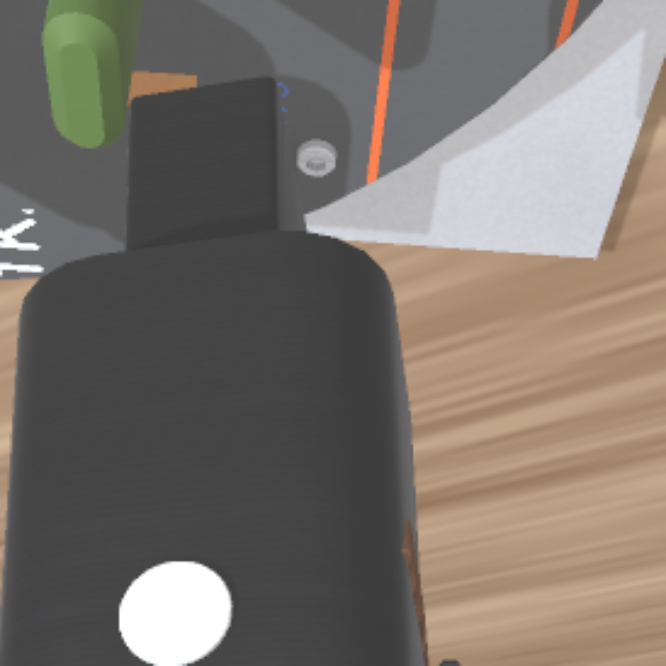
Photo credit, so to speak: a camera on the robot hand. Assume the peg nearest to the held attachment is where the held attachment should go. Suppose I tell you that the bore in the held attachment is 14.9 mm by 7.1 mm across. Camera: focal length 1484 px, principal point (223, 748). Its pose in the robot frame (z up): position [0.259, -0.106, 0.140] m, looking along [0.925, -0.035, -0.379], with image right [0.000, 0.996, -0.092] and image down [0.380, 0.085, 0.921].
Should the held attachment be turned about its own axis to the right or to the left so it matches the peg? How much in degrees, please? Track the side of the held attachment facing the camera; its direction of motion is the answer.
right, 11°

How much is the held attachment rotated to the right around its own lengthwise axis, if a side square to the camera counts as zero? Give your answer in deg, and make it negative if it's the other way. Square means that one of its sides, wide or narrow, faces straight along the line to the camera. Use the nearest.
-11

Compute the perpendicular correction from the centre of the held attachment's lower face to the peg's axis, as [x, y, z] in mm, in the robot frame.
[-0.3, -12.3, 0.0]

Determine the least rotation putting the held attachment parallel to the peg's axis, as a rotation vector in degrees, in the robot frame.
[5, 0, 0]

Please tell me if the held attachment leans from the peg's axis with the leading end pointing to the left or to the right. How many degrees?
left, 5°

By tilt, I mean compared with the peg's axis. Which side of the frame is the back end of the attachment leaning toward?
Right

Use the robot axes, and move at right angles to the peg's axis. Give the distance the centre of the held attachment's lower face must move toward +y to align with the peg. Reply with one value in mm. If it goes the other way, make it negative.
-12.3

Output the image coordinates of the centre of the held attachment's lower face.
(225, 175)

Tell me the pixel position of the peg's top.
(82, 97)

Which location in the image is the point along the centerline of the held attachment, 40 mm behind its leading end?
(225, 627)

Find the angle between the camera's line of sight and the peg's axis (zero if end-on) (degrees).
45°

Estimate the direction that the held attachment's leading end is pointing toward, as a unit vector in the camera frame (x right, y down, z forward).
[0.00, -0.93, 0.38]

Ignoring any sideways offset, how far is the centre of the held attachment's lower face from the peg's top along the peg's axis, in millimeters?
6.7 mm

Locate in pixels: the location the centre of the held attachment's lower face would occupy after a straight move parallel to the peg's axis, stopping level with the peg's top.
(232, 111)

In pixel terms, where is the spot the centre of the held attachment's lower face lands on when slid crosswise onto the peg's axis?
(71, 161)
